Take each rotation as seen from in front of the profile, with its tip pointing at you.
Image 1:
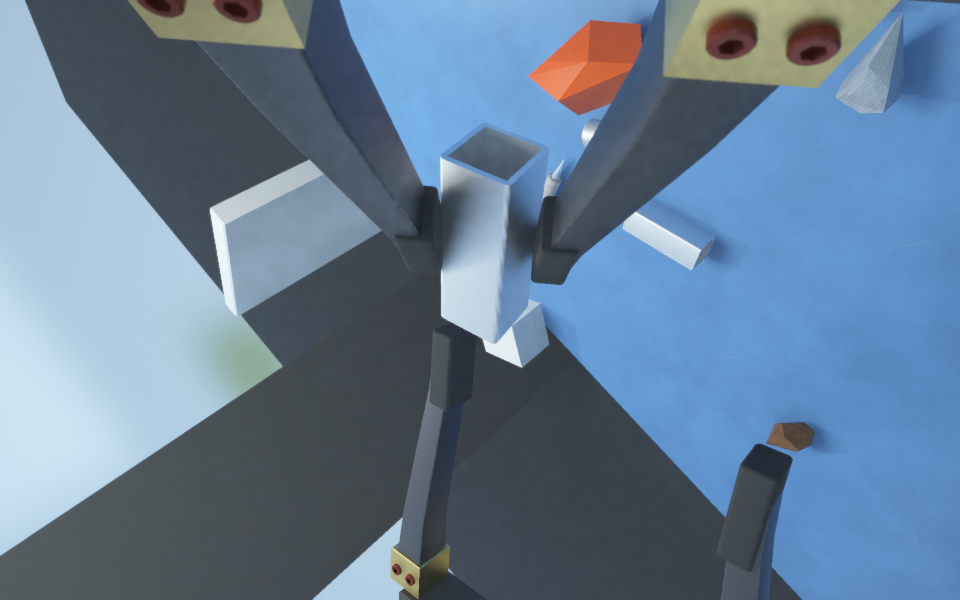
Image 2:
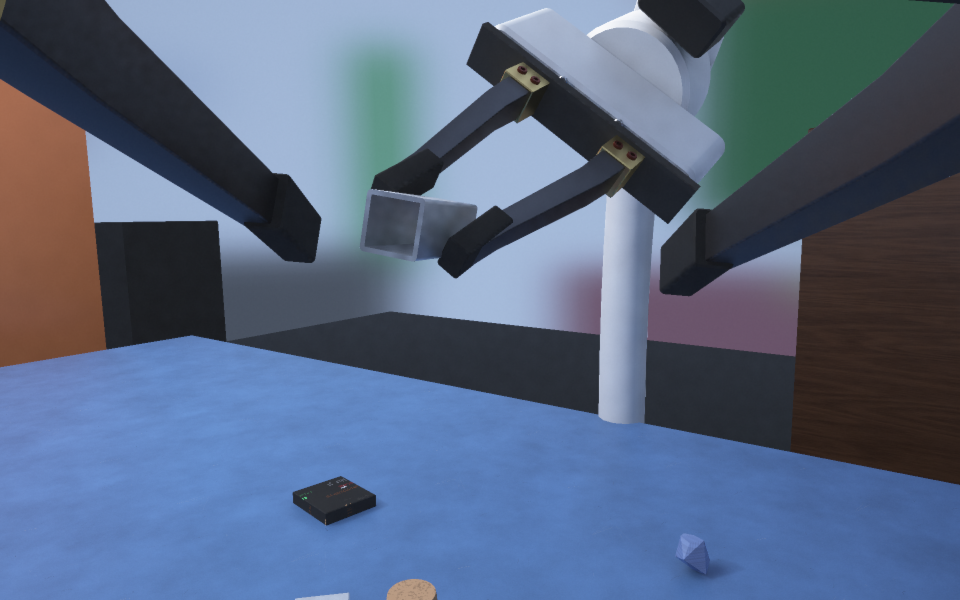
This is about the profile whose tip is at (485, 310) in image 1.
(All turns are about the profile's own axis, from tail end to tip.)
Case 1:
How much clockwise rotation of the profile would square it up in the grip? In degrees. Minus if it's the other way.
+29
